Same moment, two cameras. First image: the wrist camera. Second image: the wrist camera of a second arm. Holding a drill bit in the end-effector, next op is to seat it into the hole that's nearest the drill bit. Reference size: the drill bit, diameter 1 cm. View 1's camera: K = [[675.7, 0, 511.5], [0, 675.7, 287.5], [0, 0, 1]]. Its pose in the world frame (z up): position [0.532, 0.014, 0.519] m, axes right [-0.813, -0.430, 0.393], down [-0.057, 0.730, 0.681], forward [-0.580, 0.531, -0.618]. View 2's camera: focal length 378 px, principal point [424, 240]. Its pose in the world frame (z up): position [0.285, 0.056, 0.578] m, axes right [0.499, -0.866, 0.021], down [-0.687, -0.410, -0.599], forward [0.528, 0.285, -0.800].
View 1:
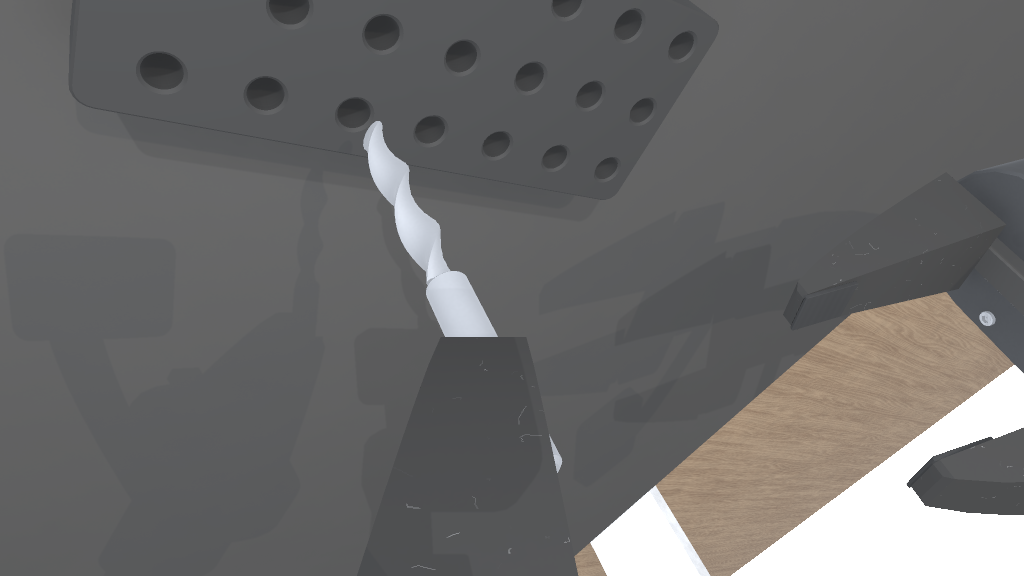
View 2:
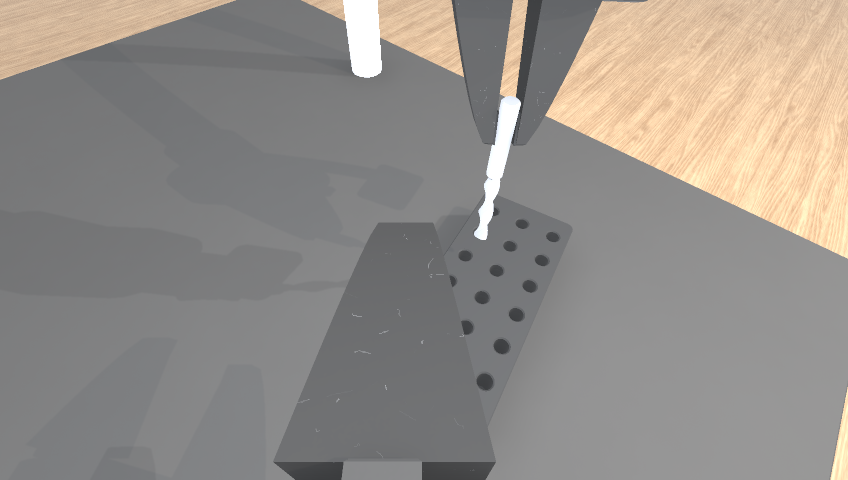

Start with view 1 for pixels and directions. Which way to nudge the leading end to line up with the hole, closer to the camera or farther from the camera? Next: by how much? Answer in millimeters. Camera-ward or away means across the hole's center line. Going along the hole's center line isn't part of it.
farther, 8.1 mm
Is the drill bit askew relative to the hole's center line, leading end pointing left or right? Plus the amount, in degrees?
0.0 deg
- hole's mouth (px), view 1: [354, 115]
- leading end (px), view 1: [372, 135]
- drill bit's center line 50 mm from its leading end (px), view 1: [428, 250]
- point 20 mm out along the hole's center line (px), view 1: [371, 150]
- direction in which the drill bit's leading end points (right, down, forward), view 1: [-0.39, -0.68, 0.62]
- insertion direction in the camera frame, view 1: [-0.39, -0.68, 0.62]
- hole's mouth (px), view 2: [465, 255]
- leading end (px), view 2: [480, 236]
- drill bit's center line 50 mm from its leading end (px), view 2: [490, 189]
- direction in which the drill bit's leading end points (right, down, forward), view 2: [-0.02, 0.60, 0.80]
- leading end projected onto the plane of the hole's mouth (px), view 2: [475, 255]
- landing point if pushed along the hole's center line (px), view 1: [350, 91]
